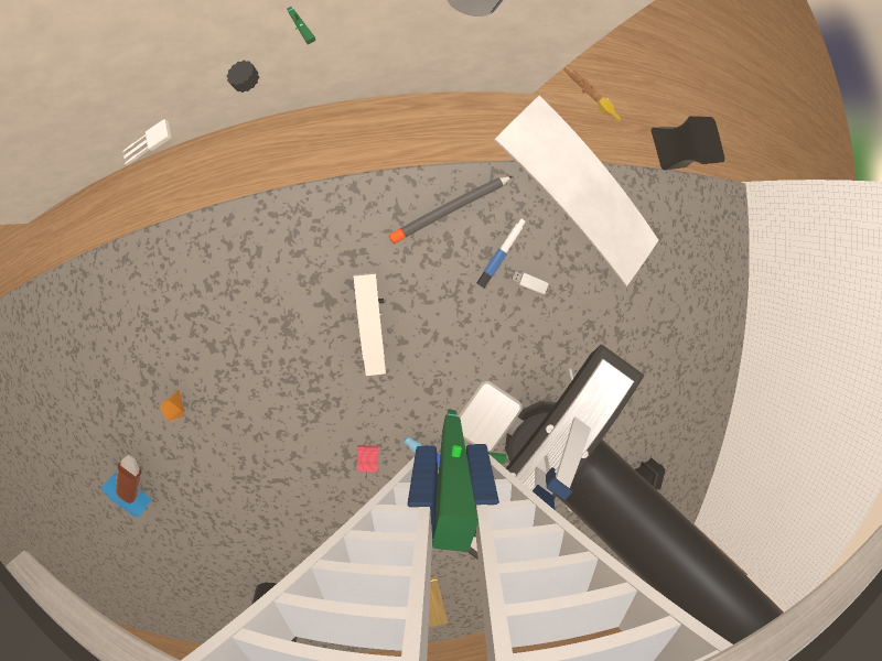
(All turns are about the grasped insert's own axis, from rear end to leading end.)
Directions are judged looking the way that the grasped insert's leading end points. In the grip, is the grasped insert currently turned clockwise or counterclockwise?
clockwise

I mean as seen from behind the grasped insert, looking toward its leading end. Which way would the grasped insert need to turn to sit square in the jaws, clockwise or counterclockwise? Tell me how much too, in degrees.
12° counterclockwise

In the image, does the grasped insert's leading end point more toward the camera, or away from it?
away

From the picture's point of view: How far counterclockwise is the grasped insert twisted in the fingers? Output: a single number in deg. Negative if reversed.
-12
